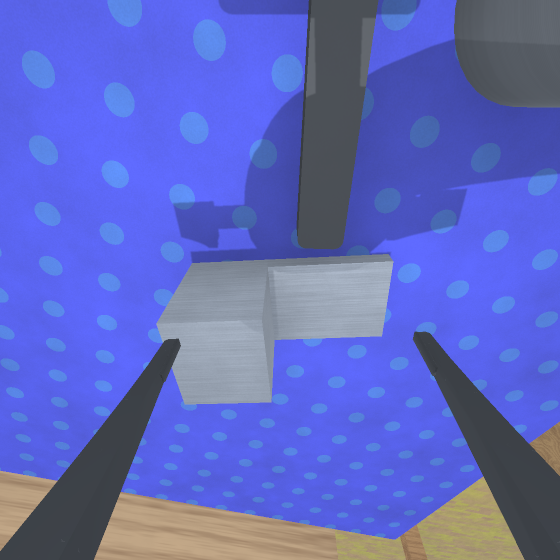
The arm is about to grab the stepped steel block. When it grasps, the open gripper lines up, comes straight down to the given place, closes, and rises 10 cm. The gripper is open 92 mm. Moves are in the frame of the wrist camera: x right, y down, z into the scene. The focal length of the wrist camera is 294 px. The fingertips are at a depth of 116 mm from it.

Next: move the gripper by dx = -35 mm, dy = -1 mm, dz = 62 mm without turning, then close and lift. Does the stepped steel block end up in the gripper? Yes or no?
Yes

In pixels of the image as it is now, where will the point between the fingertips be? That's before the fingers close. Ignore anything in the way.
(232, 316)

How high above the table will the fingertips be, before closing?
19 mm
